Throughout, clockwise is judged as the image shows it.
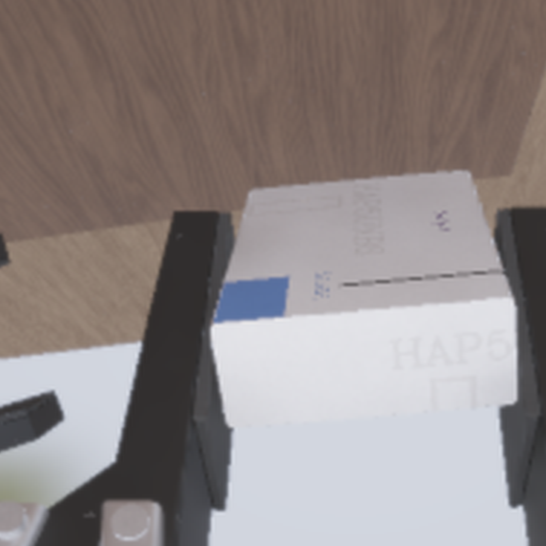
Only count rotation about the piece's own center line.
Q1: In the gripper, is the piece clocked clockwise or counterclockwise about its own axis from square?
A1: Counterclockwise
